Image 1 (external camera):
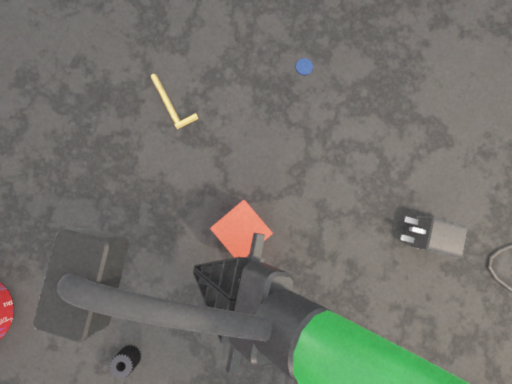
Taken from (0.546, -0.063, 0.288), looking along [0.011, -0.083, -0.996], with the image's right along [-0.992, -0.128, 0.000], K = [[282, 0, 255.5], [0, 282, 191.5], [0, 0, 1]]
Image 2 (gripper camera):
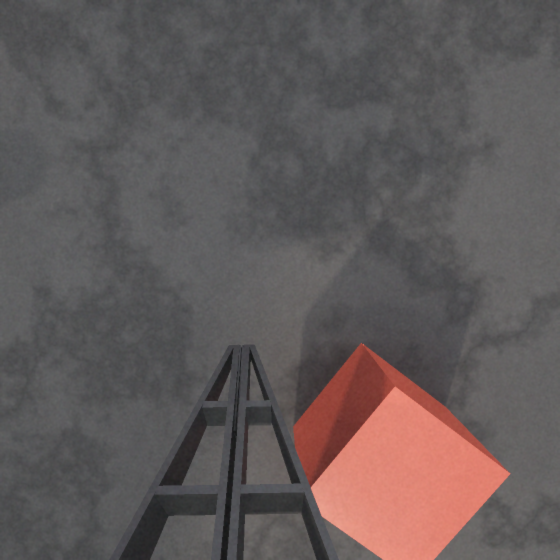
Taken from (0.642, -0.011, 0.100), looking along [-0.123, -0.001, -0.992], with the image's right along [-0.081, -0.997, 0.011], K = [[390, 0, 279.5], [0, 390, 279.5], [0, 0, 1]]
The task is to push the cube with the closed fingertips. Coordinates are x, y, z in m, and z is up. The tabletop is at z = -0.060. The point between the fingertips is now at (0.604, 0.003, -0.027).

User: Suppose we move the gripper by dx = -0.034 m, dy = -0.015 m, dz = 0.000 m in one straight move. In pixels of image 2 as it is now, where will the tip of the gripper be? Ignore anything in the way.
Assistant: (293, 443)

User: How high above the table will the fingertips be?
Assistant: 0.033 m

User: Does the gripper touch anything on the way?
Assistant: Yes

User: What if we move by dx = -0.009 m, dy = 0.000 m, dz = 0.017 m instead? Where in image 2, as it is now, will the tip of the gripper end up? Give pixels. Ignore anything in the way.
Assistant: (240, 397)

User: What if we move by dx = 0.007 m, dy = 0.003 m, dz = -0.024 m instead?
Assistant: (238, 315)

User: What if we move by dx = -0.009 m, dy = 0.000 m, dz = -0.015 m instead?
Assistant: (248, 361)
